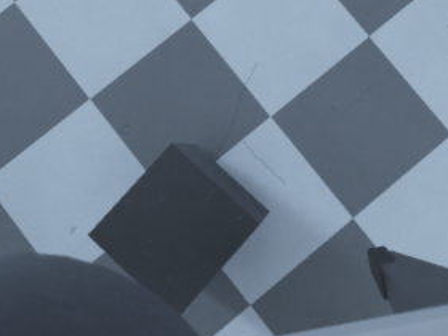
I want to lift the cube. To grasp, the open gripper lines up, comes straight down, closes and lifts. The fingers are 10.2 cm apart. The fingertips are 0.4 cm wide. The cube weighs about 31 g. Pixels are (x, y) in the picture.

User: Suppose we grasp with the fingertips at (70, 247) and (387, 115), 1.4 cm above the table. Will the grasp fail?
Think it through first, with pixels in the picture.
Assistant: Way in: clear.
The fingers overlap it by 1.8 cm from their tips.
Width at the pads: 3.4 cm
Once gripped, the pads press on it about 10° from head-on.
Weight: about 31 g
Center of mass: (187, 222), 0.8 cm horizontally from the middle of where it's gripped
The pads can hold that.
Answer: No.
